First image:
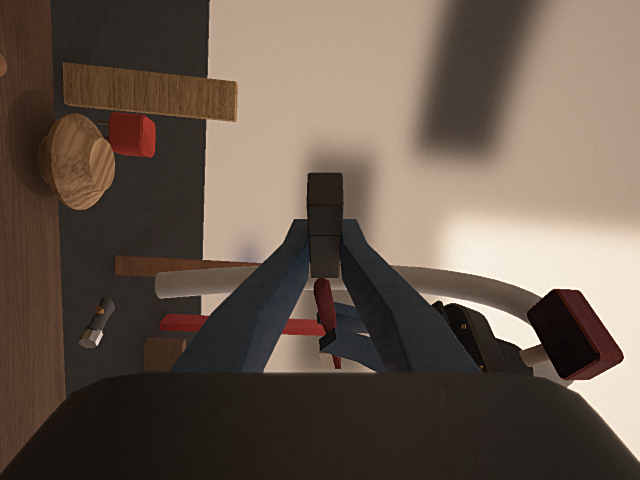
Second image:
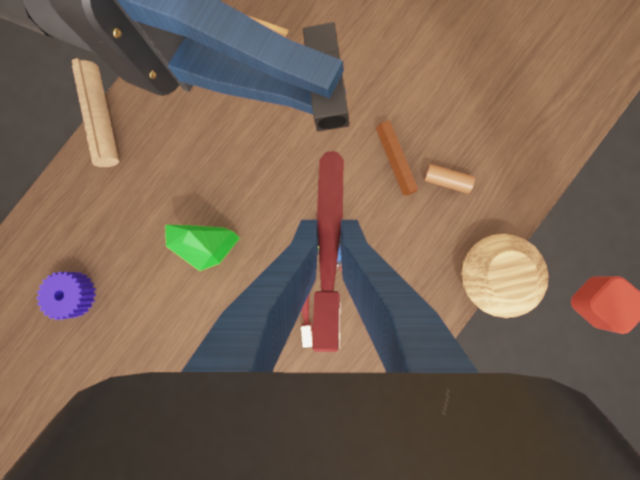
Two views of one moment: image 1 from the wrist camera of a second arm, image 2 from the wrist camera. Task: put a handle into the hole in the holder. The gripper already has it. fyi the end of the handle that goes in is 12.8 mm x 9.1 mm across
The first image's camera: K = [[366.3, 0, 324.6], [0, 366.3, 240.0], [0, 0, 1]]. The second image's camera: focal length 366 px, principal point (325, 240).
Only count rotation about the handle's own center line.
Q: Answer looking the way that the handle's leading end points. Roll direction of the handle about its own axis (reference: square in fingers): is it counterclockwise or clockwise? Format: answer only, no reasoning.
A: Counterclockwise
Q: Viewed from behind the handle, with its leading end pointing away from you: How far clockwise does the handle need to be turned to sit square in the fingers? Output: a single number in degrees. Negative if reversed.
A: 9
